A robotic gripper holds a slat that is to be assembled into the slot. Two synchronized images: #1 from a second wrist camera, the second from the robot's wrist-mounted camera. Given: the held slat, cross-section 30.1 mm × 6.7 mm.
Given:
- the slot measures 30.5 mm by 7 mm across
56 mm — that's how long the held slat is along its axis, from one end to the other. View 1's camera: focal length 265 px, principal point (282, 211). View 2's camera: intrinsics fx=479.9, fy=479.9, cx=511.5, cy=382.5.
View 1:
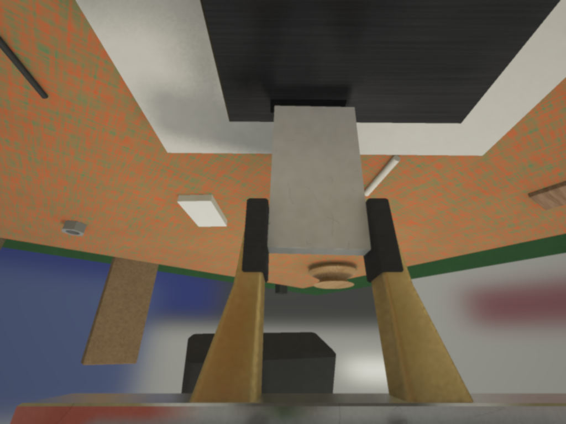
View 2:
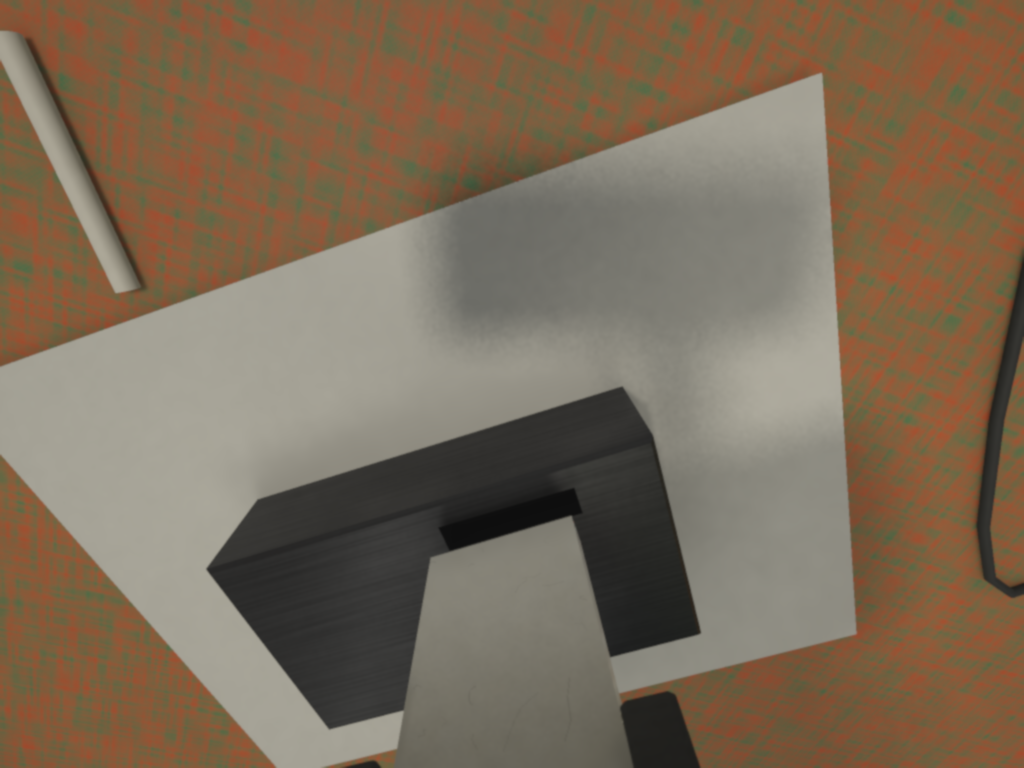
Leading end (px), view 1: (313, 112)
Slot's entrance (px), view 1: (307, 106)
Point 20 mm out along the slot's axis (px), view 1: (309, 144)
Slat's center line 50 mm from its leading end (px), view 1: (317, 234)
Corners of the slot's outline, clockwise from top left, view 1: (269, 99), (347, 99), (343, 113), (270, 112)
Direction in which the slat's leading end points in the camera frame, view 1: [0.03, -0.91, 0.41]
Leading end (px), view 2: (505, 548)
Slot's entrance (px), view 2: (510, 520)
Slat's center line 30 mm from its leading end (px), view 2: (510, 687)
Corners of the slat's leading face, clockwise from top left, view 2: (430, 557), (571, 515), (580, 540), (442, 581)
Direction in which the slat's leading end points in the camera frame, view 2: [-0.04, -0.35, 0.93]
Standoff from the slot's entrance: 6 mm
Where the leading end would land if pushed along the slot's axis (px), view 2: (504, 530)
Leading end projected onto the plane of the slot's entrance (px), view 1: (313, 102)

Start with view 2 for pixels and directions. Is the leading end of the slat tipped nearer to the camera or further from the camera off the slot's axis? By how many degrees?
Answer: Further, 2°

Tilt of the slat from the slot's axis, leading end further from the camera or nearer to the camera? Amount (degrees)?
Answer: Further, 2°

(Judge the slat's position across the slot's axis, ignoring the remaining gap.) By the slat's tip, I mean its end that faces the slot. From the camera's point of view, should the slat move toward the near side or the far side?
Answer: Toward the near side.

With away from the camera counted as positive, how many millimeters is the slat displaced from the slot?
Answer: 3 mm
